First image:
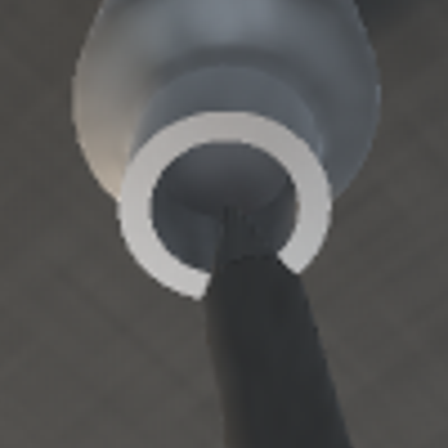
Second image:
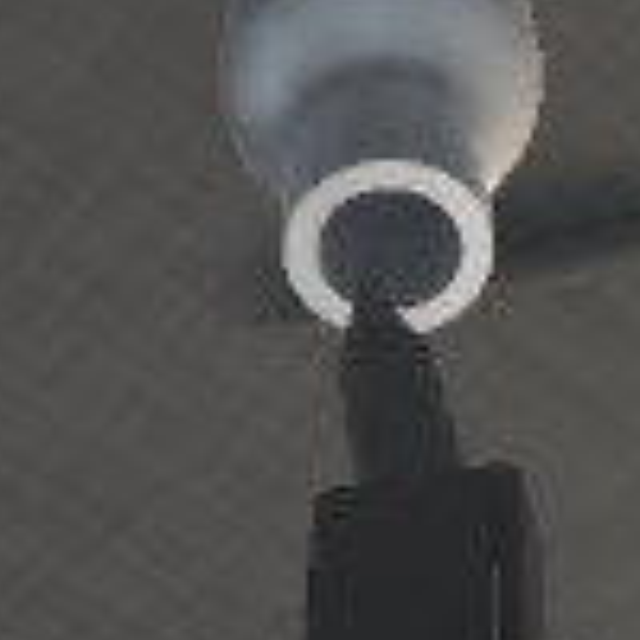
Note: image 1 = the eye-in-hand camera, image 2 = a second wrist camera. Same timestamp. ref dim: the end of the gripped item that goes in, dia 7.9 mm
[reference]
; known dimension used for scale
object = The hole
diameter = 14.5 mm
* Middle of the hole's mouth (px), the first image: (224, 208)
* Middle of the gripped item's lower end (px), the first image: (232, 212)
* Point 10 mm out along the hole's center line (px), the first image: (224, 249)
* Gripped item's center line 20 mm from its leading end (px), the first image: (260, 329)
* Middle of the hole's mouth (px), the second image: (389, 251)
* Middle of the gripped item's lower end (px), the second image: (365, 286)
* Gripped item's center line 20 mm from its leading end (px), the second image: (390, 390)
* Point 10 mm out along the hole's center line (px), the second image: (392, 308)
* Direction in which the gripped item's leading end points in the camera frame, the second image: [-0.15, -0.30, 0.94]
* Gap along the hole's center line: 7 mm
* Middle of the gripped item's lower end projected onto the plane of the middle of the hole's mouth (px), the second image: (364, 248)
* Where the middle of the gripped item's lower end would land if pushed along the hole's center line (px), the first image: (232, 186)

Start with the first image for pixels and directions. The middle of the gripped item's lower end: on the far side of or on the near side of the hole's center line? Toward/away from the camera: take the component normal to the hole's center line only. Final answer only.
Near side

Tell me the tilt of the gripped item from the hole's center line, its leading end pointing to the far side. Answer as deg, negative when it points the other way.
-6

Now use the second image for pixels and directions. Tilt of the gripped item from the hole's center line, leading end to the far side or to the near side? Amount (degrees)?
7 degrees to the far side

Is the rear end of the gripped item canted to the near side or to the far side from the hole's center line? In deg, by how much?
7 degrees to the near side
